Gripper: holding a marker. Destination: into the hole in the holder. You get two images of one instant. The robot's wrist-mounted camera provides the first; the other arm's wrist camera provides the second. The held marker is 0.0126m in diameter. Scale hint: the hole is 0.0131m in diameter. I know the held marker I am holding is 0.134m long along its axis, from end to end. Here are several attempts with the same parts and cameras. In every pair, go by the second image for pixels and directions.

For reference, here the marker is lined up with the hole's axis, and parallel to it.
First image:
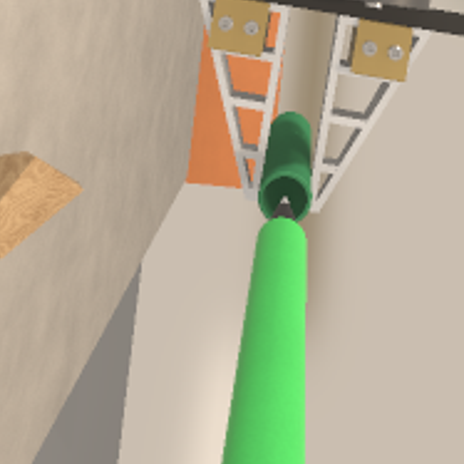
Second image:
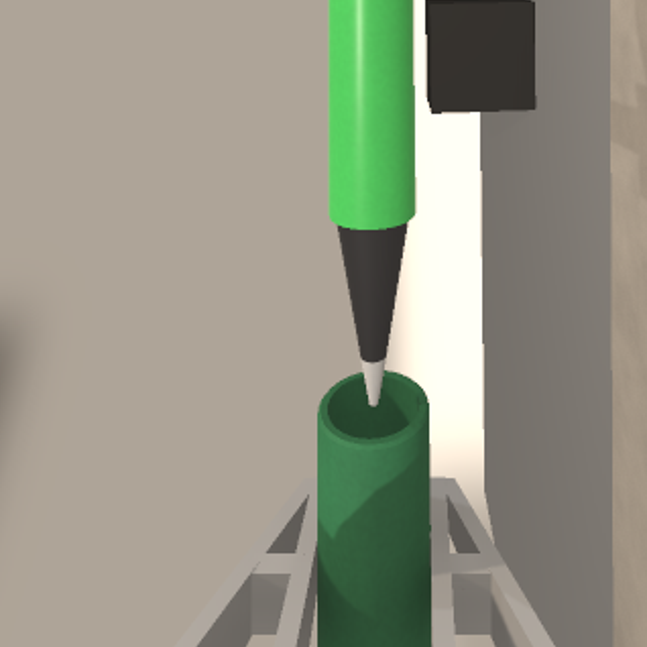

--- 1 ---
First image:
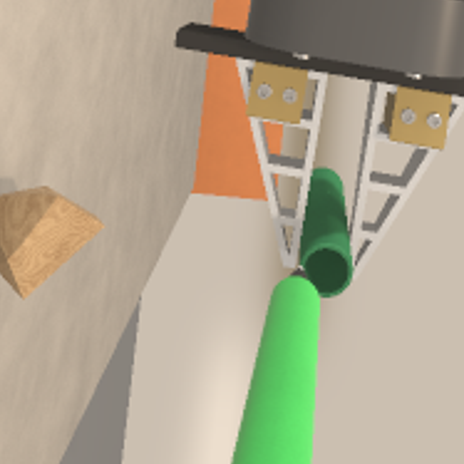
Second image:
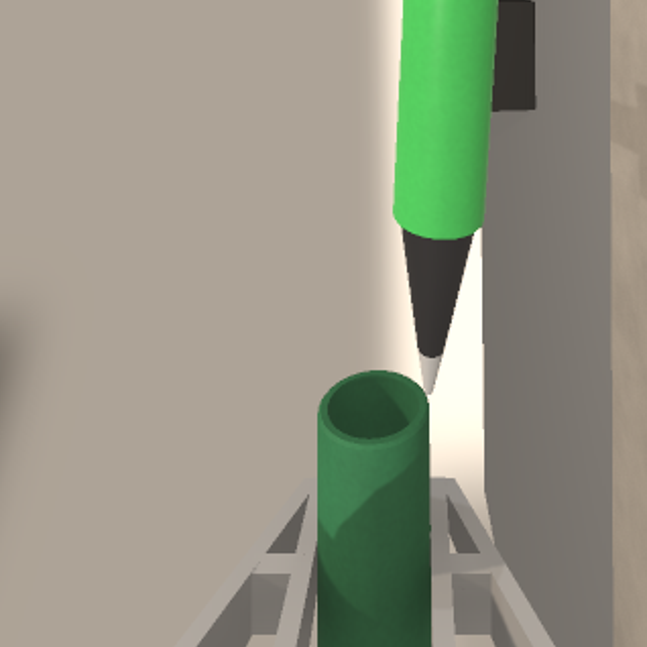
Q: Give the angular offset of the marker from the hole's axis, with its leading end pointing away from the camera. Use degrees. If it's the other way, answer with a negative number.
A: 9

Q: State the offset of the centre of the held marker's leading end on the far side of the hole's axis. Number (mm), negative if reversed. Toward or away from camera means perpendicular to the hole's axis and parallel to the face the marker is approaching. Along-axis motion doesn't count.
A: -1.0
